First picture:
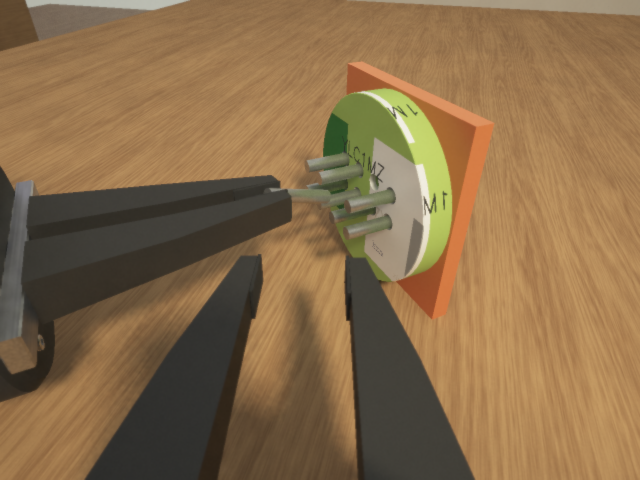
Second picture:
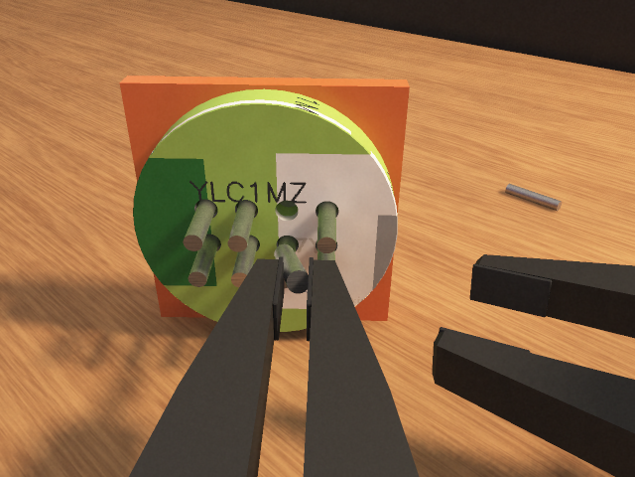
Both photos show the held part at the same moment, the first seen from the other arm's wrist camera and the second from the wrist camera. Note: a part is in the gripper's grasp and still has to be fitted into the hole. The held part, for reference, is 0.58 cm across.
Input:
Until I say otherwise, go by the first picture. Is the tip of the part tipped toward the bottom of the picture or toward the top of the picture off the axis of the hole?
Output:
down

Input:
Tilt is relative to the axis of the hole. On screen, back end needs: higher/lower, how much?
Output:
Lower, 11°

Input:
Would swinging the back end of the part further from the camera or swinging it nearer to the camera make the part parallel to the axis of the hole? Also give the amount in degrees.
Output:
further, 20°

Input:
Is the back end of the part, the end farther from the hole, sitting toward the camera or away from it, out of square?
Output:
Toward the camera
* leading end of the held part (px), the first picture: x=326, y=196
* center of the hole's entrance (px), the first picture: x=374, y=182
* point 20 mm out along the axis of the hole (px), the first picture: x=334, y=191
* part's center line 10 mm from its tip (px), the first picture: x=308, y=196
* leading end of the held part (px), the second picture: x=284, y=253
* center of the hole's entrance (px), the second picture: x=286, y=210
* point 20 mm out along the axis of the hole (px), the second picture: x=282, y=243
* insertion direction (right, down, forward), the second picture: [0.02, -0.52, 0.85]
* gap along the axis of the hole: 24.2 mm
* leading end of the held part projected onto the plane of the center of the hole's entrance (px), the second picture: x=289, y=213
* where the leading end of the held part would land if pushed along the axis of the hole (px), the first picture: x=374, y=185

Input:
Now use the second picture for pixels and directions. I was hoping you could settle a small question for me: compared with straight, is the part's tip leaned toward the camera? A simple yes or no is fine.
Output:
No

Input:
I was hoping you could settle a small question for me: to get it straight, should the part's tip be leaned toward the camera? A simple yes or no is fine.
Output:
Yes
